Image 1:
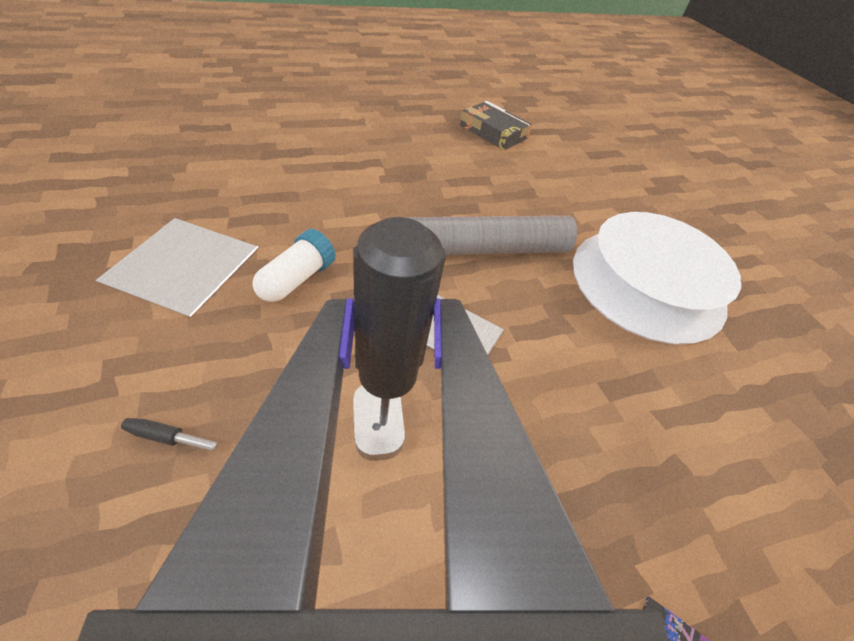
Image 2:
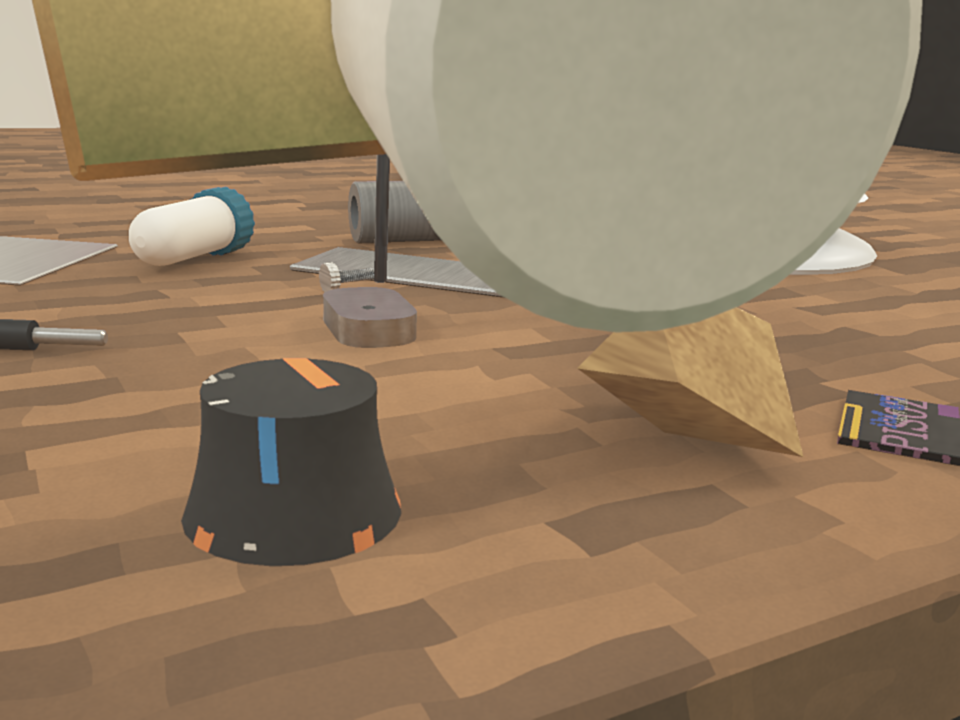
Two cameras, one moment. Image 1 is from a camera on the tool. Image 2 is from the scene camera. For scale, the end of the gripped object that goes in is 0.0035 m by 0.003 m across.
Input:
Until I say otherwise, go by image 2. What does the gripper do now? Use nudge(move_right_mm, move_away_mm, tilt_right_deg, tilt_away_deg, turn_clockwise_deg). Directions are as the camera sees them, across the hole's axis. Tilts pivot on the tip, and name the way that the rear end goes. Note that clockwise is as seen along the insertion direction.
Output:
nudge(-3.1, 1.2, -1, 0, -8)
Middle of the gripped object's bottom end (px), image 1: (383,423)
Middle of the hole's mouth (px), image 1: (376,426)
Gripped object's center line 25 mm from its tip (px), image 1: (385,394)
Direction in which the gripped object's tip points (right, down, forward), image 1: [-0.12, 0.62, 0.77]
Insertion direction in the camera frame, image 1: [-0.10, 0.62, 0.78]
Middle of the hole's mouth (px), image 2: (368,307)
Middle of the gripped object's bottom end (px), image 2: (380,281)
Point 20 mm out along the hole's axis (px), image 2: (368,234)
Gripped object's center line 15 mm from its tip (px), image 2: (381,226)
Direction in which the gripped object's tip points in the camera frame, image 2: [-0.06, 0.95, 0.32]
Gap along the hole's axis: 7.5 mm
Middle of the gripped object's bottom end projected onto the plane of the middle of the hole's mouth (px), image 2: (380,308)
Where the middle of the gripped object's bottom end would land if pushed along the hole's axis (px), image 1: (382,430)
